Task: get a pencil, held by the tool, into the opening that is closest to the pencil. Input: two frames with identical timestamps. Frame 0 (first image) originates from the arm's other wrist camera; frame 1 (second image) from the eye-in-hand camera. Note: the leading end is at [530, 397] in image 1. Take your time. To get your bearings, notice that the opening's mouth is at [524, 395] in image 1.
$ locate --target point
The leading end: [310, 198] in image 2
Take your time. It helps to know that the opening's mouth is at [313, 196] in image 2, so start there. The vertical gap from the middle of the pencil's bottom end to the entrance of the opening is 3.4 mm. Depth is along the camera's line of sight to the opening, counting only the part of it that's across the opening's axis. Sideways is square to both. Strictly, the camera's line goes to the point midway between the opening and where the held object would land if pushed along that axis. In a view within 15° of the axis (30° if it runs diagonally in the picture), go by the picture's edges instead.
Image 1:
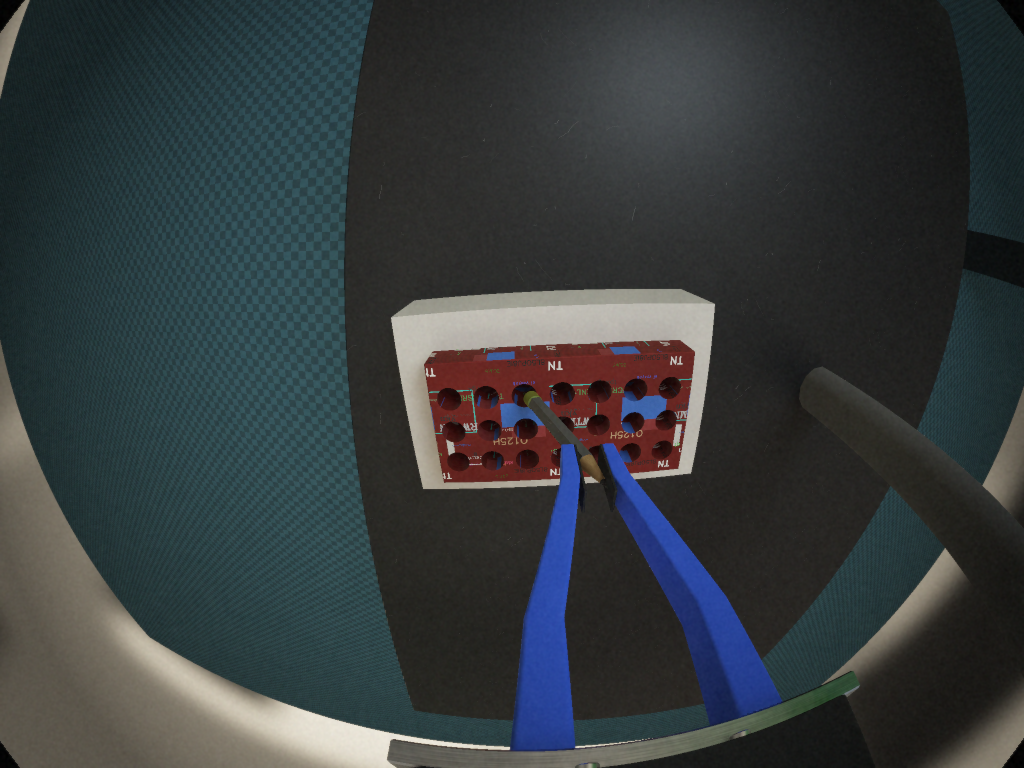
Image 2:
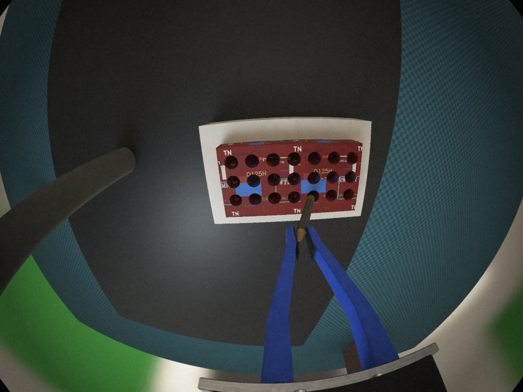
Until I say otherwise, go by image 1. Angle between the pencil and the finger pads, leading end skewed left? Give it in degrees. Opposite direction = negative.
19
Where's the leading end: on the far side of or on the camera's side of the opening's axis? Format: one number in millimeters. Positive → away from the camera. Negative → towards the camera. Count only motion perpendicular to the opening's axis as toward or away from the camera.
0
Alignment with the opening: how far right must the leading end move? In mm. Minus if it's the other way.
-4
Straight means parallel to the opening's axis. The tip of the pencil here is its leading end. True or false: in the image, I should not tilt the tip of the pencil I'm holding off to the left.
True
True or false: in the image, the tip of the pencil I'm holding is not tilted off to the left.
False
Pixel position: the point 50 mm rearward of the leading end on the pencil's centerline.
[564, 437]
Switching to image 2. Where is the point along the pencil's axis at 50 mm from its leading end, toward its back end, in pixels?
[305, 218]
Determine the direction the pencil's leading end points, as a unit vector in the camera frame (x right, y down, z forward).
[0.33, -0.40, 0.85]
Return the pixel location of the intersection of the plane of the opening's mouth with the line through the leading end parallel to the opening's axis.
[310, 196]
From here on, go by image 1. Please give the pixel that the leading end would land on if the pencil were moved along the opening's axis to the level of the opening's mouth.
[530, 395]
